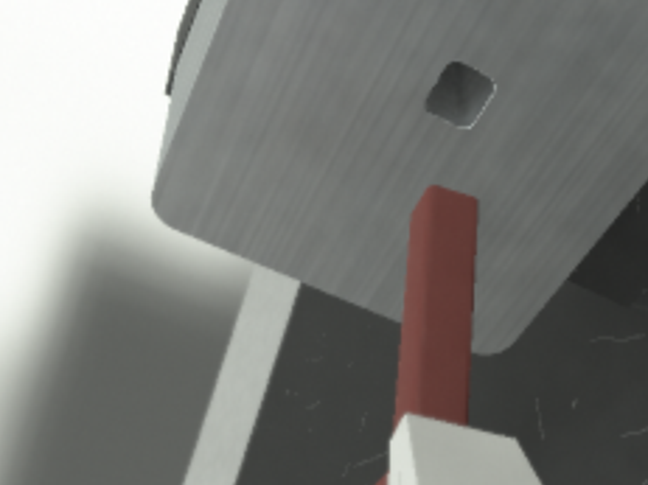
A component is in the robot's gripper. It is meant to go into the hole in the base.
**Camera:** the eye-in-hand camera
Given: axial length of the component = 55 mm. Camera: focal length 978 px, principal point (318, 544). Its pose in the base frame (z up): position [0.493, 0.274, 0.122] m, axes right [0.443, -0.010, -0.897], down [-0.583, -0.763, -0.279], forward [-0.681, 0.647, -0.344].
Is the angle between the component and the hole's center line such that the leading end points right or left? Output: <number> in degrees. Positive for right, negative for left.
10

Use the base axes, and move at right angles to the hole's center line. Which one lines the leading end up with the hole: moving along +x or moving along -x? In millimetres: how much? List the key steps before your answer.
Move right ≈ 4.4 mm, along [0.66, -0.01, -0.75]
Move to the far side ≈ 0.2 mm, along [-0.75, 0.02, -0.66]
x: 4.4 × 0.66 + 0.2 × -0.75 = 2.8 mm
Final answer: +x, 2.8 mm

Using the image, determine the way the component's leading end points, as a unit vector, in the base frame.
[0.33, 0.94, 0.04]

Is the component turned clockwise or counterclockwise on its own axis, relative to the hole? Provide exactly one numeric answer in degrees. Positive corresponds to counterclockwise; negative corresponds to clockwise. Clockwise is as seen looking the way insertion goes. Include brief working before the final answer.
Across its leading end, its midline runs from (422, 199) to (466, 213)
Matched to the hole, that would run from (423, 197) to (464, 215)
So it's rolled about 9° counterclockwise
Final answer: 9

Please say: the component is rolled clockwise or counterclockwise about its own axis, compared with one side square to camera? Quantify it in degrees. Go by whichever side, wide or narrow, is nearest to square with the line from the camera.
Clockwise, 21°

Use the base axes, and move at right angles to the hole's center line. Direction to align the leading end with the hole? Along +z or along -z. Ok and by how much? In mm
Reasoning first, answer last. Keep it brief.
Move right ≈ 4.4 mm, along [0.66, -0.01, -0.75]
Move to the far side ≈ 0.2 mm, along [-0.75, 0.02, -0.66]
z: 4.4 × -0.75 + 0.2 × -0.66 = -3.4 mm
Final answer: -z, 3.4 mm

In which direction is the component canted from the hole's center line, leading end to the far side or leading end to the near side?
Near side

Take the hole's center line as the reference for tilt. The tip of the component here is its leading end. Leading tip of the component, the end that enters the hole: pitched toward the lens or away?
Toward the lens

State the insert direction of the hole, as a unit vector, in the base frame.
[0.02, 1.00, 0.00]

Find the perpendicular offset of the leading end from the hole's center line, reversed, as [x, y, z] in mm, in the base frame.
[2.8, -0.1, -3.4]
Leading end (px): (444, 206)
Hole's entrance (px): (460, 96)
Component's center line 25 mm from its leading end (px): (433, 377)
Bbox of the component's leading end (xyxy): [412, 183, 477, 227]
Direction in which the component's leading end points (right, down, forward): [0.10, -0.93, 0.37]
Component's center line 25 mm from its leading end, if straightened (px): (462, 332)
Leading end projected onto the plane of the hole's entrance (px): (429, 102)
